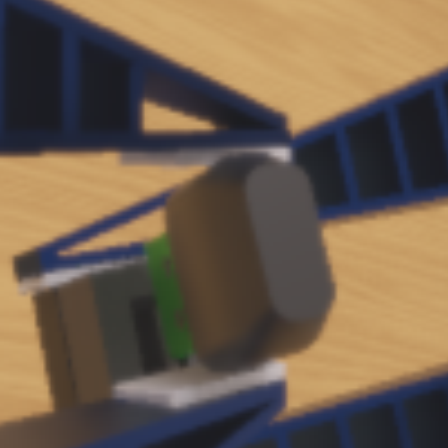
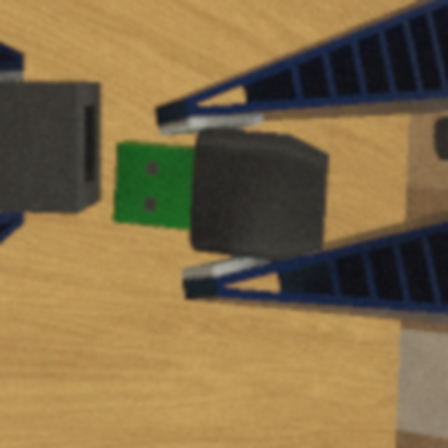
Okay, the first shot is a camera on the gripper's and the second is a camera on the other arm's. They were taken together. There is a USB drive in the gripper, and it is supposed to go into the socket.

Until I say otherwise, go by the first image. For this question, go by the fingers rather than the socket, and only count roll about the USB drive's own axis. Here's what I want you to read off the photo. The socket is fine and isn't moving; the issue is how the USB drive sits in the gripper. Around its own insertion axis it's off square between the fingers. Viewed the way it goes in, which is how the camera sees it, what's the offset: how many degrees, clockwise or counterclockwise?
9 degrees counterclockwise

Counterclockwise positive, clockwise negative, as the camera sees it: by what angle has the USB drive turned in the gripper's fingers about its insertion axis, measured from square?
9°

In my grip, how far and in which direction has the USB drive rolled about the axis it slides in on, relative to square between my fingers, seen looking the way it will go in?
9° counterclockwise

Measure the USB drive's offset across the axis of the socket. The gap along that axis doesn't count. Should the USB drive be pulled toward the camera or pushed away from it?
pulled

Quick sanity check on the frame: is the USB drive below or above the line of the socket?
Above

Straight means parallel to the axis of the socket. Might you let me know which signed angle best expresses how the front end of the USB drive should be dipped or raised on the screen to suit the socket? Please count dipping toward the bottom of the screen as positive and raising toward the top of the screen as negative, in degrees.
-3°

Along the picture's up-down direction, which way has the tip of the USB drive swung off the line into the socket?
Downward
